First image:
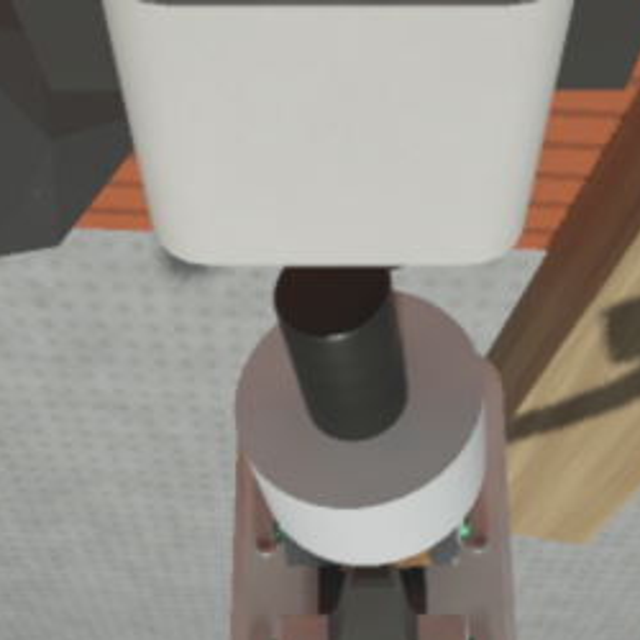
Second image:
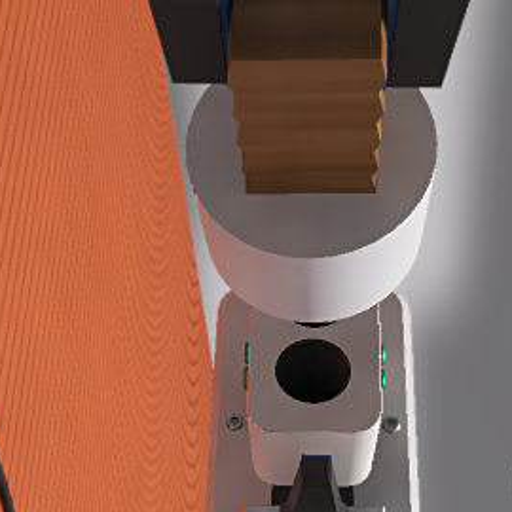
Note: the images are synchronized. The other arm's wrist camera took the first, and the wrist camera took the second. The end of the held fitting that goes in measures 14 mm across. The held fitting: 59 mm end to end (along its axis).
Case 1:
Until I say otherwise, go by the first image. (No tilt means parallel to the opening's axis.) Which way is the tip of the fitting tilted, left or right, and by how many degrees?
Left, 9 degrees

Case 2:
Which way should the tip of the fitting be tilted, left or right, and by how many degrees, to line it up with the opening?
Right, 9 degrees

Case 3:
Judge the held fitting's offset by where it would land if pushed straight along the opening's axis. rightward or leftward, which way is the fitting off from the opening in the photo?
leftward

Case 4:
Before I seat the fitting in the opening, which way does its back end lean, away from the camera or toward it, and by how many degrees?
Away from the camera, by 2 degrees.
